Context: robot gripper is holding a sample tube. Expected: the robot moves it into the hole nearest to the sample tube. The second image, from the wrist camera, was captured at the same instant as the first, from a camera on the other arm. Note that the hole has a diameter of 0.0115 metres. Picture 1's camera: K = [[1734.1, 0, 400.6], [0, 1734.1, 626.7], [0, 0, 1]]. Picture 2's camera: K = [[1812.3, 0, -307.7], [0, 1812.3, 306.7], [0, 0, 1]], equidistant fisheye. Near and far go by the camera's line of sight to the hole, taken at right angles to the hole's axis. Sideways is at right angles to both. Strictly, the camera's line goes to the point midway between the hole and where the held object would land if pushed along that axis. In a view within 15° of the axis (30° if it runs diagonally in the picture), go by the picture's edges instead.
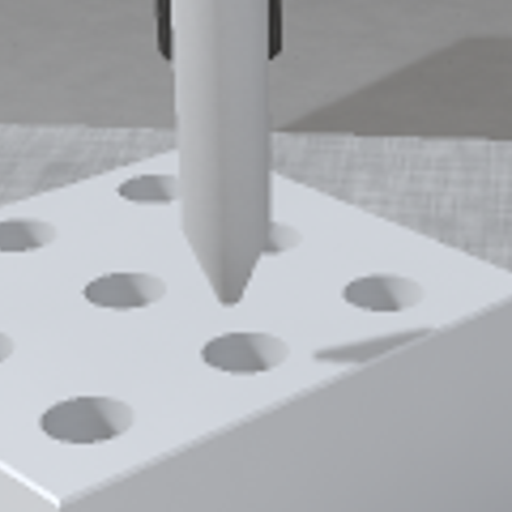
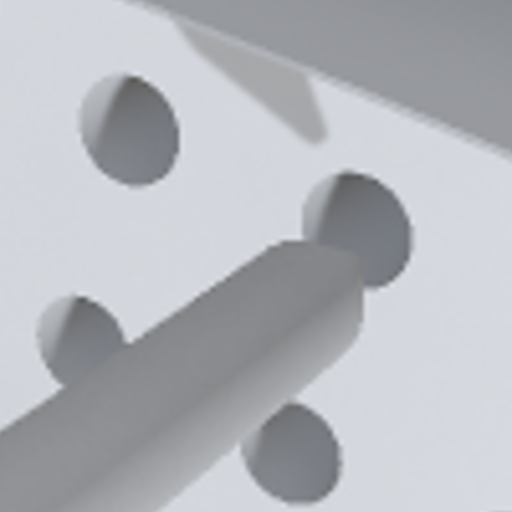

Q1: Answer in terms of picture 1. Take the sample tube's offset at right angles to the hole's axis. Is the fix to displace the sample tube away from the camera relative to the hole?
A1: Yes

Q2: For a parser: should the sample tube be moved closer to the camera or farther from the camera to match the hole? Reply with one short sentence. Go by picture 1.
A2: It should be moved farther from the camera.

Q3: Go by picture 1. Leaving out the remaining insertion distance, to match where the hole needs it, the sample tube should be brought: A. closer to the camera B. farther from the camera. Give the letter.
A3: B

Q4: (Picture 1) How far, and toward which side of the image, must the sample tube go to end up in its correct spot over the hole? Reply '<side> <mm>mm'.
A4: right 2mm

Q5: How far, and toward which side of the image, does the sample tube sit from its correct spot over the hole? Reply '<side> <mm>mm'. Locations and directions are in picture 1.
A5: left 2mm

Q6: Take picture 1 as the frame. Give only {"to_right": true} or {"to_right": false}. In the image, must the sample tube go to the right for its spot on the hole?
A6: {"to_right": true}
